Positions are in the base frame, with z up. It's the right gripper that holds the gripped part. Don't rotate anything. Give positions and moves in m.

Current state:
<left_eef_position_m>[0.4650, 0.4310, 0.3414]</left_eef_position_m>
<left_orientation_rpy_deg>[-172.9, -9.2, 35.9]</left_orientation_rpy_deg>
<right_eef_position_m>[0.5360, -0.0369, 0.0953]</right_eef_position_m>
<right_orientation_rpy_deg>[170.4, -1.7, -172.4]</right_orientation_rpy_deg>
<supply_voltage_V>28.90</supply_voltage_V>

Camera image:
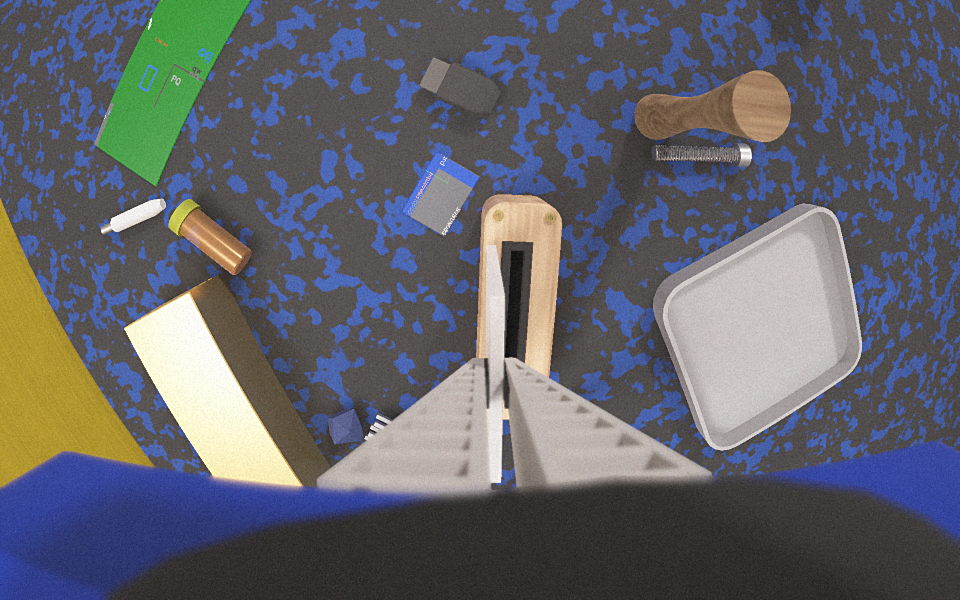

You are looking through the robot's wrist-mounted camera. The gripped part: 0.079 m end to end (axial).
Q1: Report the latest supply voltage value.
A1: 28.90 V
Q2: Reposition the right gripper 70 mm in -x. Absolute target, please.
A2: [0.4660, -0.0369, 0.0953]
